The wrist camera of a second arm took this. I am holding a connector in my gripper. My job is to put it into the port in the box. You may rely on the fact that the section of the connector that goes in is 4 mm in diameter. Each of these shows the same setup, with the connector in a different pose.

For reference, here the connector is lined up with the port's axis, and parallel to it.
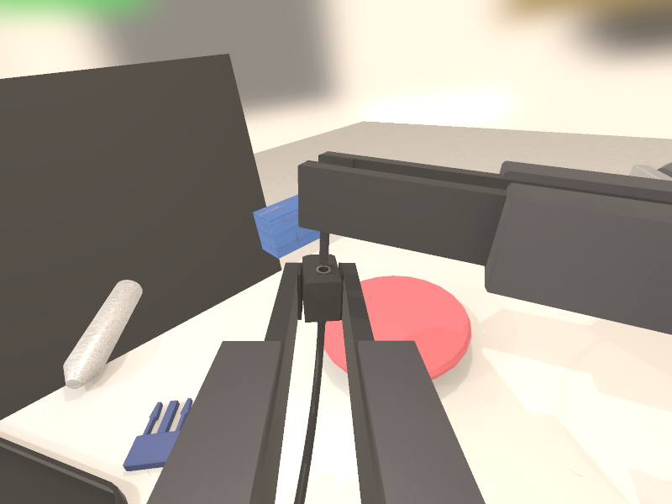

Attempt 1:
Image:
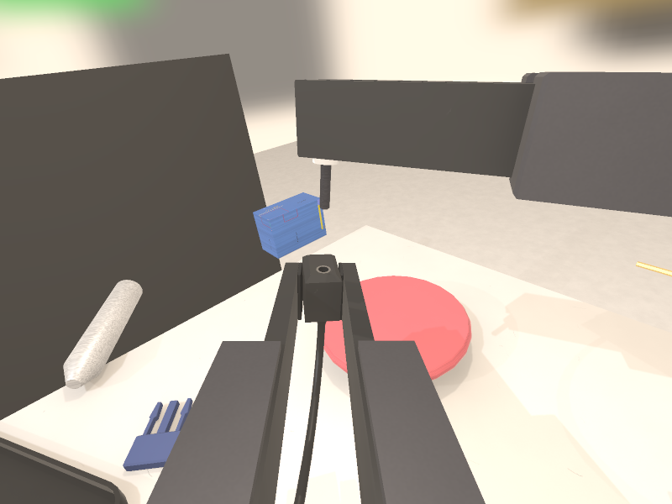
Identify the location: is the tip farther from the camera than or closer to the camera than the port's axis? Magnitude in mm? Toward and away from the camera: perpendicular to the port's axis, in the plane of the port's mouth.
closer, 1 mm
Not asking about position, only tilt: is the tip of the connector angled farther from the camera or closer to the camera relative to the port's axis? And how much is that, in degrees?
closer, 3°
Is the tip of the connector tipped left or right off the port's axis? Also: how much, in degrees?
0°
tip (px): (324, 208)
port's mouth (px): (323, 269)
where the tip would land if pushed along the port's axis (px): (322, 270)

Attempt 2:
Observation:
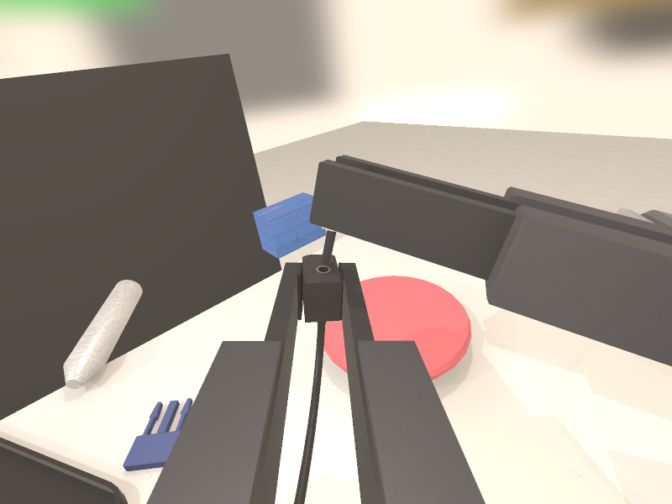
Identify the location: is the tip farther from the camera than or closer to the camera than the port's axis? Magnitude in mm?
farther, 2 mm
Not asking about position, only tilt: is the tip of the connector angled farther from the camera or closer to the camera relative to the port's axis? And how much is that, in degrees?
closer, 2°
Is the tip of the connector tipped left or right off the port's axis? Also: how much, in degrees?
left, 8°
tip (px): (325, 264)
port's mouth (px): (323, 269)
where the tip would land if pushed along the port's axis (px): (325, 267)

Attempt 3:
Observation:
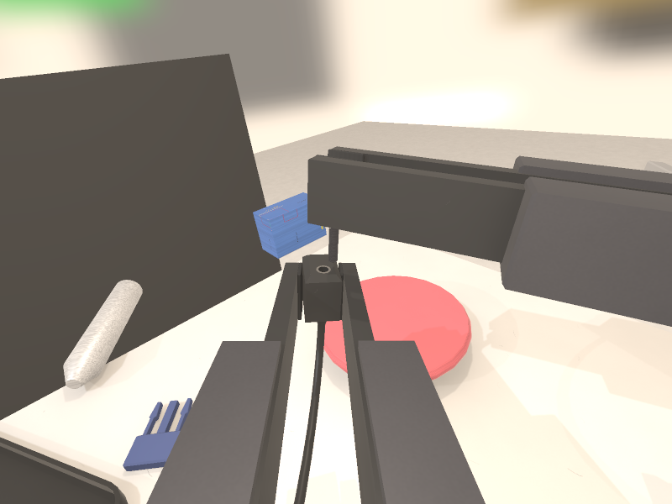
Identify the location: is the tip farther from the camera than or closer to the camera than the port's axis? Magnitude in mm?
closer, 1 mm
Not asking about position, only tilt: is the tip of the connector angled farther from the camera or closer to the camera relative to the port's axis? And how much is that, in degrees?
farther, 2°
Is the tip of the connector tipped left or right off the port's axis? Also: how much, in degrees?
right, 1°
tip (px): (332, 260)
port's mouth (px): (323, 269)
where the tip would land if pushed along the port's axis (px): (332, 271)

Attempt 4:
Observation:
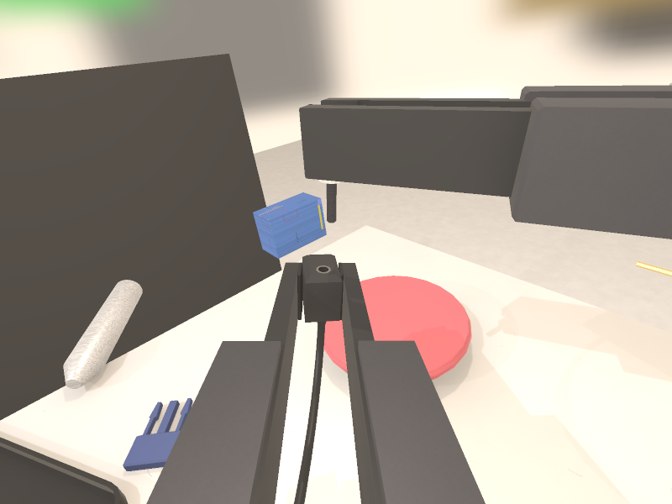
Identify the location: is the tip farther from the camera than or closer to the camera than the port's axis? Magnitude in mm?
farther, 3 mm
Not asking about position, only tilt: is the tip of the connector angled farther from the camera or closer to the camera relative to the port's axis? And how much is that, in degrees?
farther, 2°
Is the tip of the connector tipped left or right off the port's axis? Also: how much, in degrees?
right, 2°
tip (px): (331, 221)
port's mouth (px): (323, 269)
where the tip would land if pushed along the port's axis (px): (329, 266)

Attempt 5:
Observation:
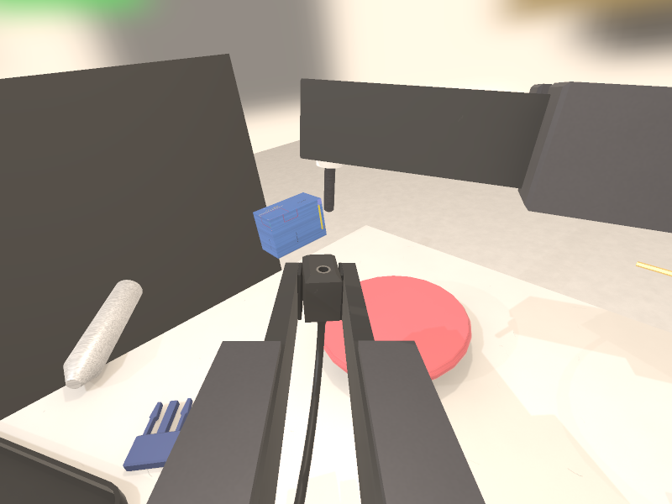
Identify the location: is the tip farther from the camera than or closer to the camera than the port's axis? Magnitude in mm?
closer, 3 mm
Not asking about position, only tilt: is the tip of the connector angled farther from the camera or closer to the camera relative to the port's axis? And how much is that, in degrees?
farther, 2°
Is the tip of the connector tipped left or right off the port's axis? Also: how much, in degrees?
right, 1°
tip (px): (328, 210)
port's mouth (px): (323, 269)
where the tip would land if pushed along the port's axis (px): (326, 273)

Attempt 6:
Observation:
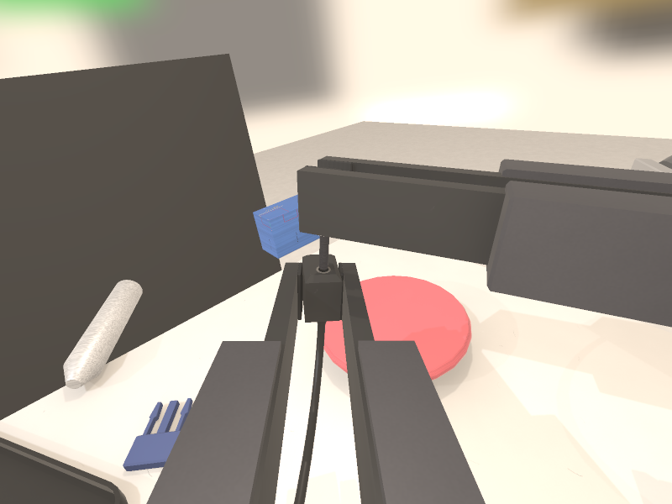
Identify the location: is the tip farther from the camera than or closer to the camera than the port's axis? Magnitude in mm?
0 mm
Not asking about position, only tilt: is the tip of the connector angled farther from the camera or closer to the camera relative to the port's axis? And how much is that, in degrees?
0°
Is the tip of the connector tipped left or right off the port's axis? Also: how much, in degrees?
0°
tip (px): (323, 268)
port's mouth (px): (323, 269)
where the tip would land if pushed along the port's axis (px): (323, 269)
